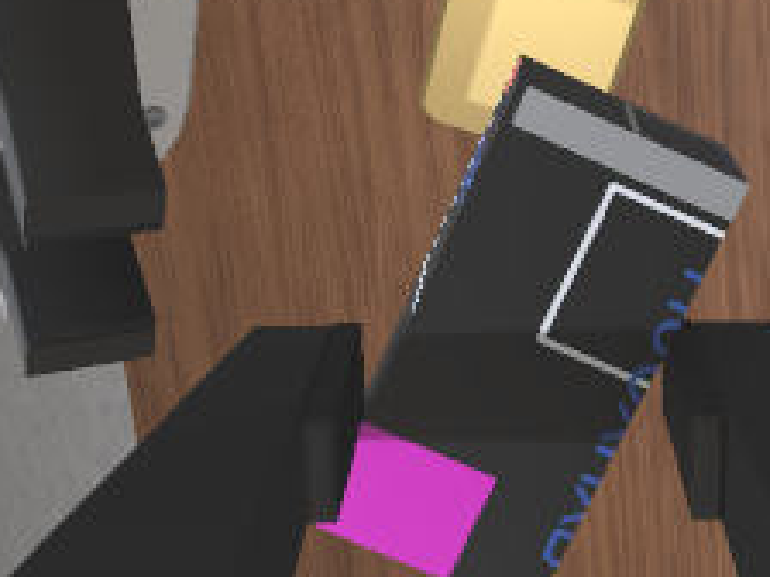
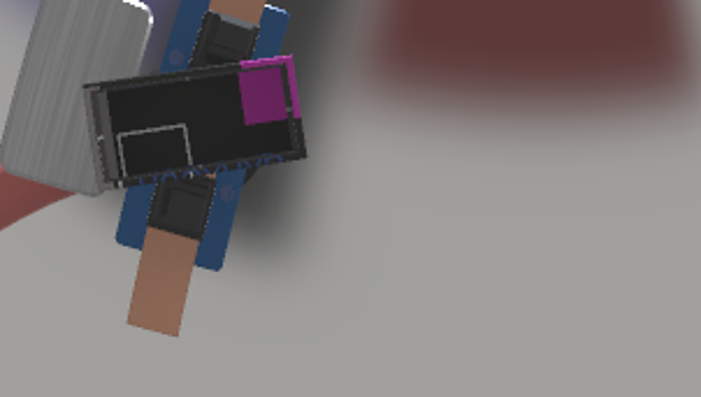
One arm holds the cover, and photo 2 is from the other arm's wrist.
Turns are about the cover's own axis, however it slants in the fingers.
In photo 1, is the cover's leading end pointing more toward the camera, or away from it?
Away

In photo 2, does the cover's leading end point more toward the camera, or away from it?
Toward

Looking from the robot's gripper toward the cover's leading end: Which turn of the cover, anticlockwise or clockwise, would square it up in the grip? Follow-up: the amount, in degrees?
25° anticlockwise

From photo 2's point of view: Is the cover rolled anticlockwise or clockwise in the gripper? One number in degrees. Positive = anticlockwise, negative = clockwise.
25

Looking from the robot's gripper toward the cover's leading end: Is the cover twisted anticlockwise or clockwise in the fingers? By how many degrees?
25° clockwise
